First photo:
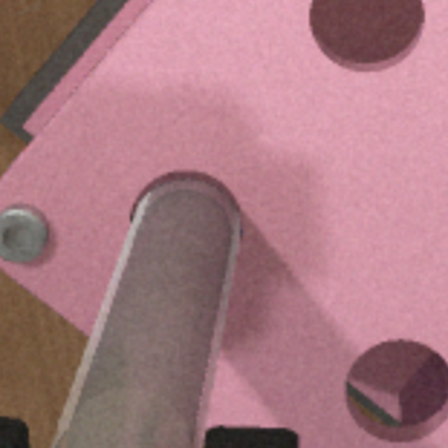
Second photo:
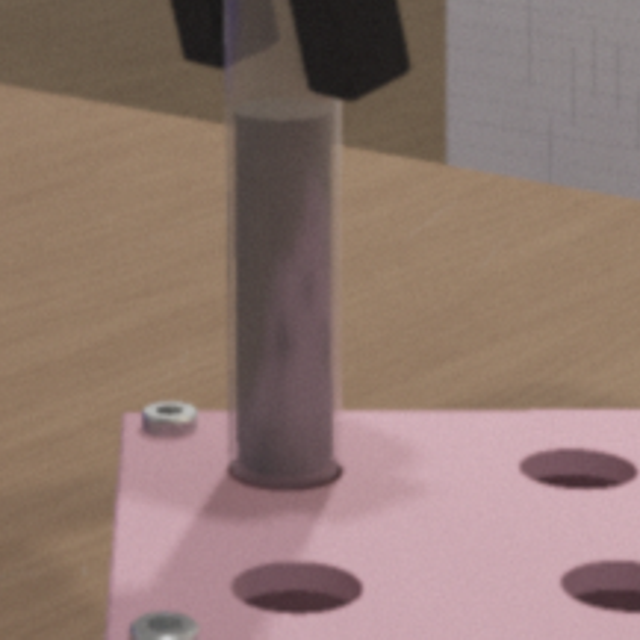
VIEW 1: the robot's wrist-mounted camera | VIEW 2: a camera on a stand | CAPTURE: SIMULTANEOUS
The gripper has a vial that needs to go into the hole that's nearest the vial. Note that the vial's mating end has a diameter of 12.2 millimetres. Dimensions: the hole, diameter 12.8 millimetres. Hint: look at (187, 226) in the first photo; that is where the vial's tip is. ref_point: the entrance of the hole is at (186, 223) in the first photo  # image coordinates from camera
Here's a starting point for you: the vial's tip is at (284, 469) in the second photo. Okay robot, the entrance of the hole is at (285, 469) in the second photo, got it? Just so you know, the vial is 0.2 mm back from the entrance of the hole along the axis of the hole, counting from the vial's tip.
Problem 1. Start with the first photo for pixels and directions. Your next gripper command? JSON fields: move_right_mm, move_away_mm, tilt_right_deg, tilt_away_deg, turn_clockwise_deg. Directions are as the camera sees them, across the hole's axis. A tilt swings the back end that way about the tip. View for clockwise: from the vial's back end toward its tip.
{"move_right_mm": -0.2, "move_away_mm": -0.1, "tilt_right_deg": 0, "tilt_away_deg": 0, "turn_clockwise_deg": 0}
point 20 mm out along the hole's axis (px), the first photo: (161, 317)
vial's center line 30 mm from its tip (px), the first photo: (146, 379)
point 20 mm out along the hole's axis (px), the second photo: (284, 289)
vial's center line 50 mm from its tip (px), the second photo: (282, 12)
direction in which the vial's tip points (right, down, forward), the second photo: [0.01, 1.00, 0.10]
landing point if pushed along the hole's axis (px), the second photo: (284, 470)
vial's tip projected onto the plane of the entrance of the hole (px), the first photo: (187, 225)
